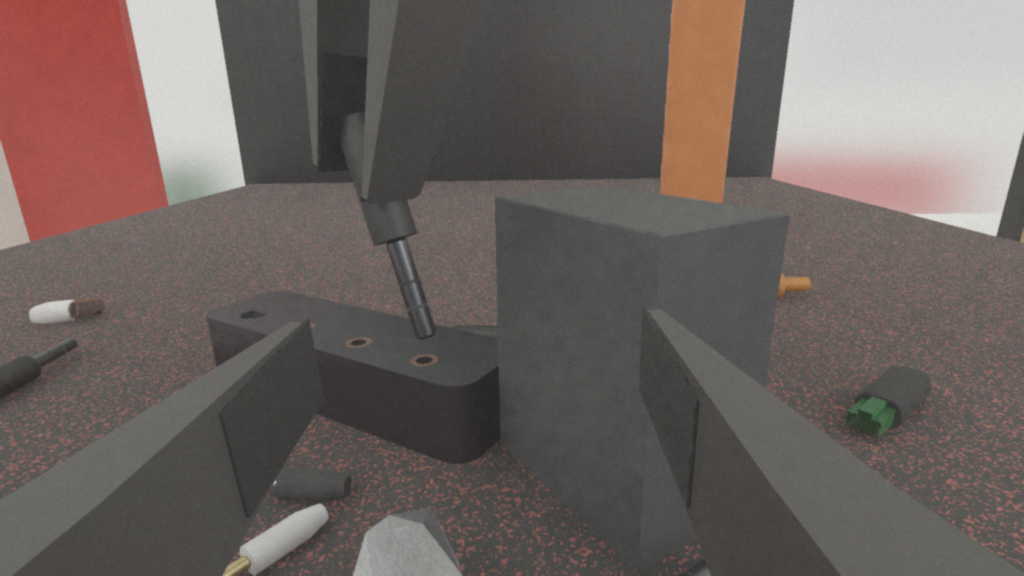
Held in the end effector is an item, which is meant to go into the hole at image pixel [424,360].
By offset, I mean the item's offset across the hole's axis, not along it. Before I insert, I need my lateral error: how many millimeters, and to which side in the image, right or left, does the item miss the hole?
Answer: 1 mm, right

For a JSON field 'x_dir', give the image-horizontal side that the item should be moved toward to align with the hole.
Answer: left

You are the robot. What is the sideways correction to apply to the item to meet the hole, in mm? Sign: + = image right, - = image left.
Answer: -1 mm

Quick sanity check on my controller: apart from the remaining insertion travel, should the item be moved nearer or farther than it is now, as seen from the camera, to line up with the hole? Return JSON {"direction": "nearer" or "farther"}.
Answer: {"direction": "farther"}

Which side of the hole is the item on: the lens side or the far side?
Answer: the lens side

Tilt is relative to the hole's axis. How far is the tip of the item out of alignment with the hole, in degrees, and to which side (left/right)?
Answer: 13 degrees, right

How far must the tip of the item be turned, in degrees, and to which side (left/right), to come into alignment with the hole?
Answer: 13 degrees, left

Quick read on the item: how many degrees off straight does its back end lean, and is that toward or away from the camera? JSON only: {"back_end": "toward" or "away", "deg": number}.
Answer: {"back_end": "away", "deg": 15}
